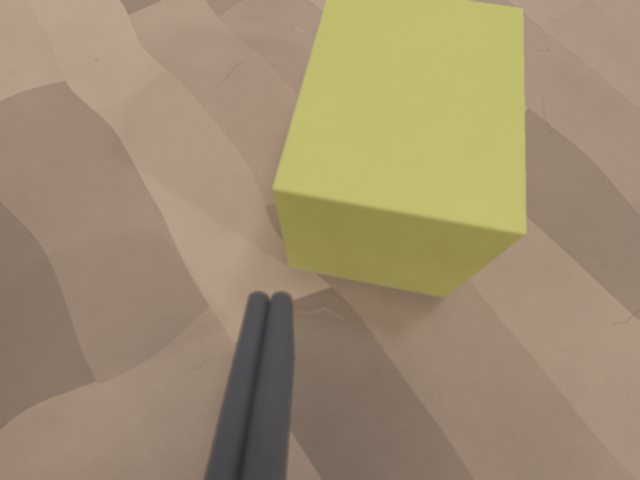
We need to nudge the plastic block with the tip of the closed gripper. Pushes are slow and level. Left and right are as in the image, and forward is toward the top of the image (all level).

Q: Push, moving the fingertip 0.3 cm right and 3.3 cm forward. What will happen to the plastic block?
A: It slides, and turns clockwise by about 15° (seen from above).

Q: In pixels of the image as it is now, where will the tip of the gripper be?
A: (290, 199)

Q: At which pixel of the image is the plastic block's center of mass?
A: (393, 152)

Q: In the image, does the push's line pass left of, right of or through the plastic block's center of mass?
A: Left of it
